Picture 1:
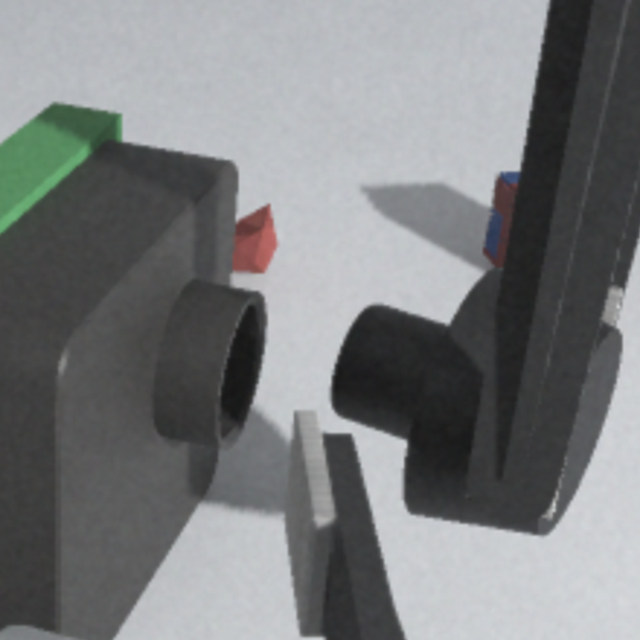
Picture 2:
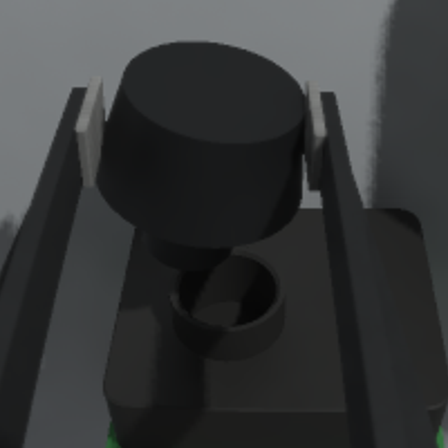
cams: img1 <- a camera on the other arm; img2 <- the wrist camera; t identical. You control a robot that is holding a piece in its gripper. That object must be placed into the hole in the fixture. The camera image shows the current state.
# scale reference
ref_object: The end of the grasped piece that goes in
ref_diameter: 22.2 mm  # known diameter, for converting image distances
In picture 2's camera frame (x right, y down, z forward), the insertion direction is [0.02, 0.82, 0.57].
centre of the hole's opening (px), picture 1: (242, 372)
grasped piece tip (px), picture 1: (356, 359)
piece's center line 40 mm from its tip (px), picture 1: (563, 428)
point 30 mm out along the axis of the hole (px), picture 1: (401, 406)
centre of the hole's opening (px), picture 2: (227, 286)
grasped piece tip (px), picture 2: (187, 239)
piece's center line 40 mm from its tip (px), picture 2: (212, 99)
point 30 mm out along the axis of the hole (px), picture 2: (223, 198)
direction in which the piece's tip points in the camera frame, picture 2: [-0.17, 0.81, 0.56]
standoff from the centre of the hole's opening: 19 mm
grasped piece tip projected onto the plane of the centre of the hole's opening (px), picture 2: (192, 293)
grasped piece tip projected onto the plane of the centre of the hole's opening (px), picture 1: (257, 339)
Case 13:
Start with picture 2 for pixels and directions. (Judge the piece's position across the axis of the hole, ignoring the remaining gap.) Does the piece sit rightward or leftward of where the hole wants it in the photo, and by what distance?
Leftward, 9 mm
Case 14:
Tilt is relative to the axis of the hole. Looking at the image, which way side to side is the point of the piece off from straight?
Left
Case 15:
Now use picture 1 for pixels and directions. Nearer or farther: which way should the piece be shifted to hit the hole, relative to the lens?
Nearer
